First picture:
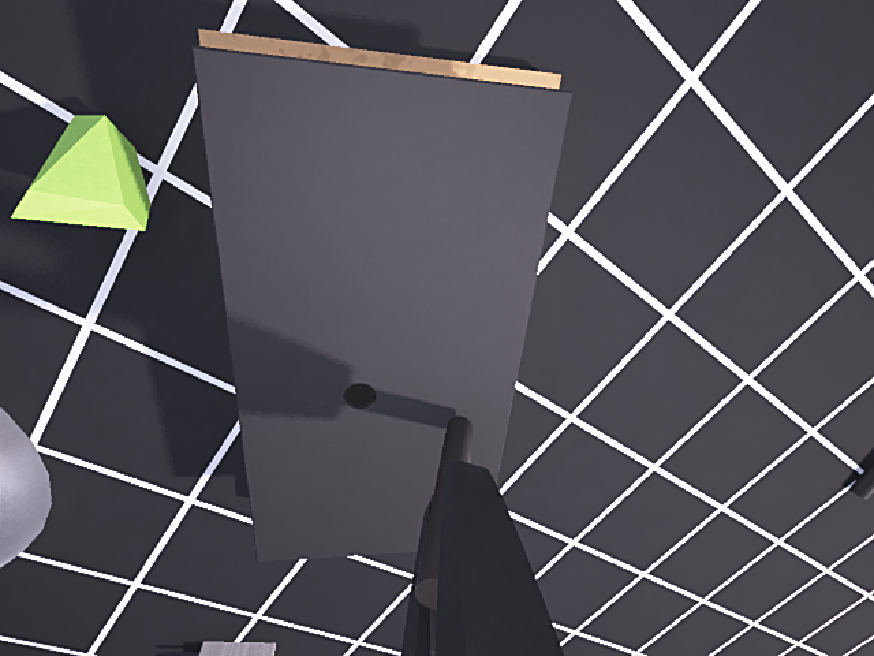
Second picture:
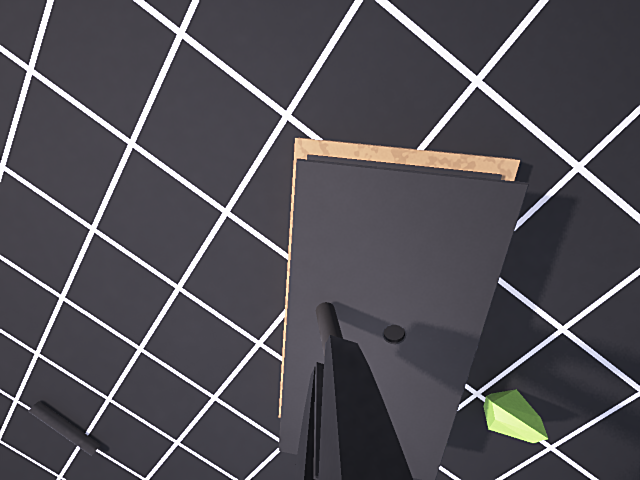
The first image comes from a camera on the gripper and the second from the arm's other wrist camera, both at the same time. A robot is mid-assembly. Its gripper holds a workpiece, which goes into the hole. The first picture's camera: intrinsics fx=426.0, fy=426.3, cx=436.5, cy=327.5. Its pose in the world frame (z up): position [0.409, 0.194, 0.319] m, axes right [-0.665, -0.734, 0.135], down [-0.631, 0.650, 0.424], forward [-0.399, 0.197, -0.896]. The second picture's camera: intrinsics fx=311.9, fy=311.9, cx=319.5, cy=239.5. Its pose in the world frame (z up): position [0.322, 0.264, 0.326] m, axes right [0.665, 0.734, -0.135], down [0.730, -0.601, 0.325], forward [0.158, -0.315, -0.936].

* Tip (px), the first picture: (459, 427)
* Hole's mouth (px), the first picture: (360, 397)
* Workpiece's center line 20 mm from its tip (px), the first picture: (451, 490)
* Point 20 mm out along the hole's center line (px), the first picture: (356, 464)
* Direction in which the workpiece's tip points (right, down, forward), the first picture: [0.13, -0.34, 0.93]
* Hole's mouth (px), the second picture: (394, 334)
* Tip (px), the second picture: (325, 310)
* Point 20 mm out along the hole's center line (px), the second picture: (401, 383)
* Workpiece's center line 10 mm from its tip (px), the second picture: (330, 332)
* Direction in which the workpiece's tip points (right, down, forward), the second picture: [-0.13, -0.41, 0.90]
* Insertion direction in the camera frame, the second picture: [0.13, -0.33, 0.94]
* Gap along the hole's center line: 0.24 cm
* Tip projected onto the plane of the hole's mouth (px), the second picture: (326, 305)
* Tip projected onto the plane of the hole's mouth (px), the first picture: (457, 420)
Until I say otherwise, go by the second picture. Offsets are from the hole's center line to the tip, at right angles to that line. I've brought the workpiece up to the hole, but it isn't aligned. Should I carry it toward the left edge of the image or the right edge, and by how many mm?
The right edge, 21.1 mm
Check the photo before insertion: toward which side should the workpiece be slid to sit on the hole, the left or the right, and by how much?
The right, 21.1 mm
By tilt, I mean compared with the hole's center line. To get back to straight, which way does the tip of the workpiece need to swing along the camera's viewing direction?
Away from the camera
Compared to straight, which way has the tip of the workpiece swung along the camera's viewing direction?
Toward the camera
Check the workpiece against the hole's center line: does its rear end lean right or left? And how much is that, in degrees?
15 degrees right
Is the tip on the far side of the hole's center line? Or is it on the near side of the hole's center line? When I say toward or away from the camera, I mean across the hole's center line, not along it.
Near side
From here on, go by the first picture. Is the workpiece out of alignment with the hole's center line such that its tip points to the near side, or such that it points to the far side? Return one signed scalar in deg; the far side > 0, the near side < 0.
7
